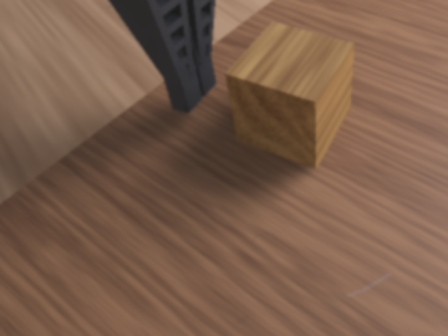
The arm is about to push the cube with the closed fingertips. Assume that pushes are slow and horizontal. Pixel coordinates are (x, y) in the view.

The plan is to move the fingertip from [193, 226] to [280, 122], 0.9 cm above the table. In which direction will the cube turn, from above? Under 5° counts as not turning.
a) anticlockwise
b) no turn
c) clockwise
b
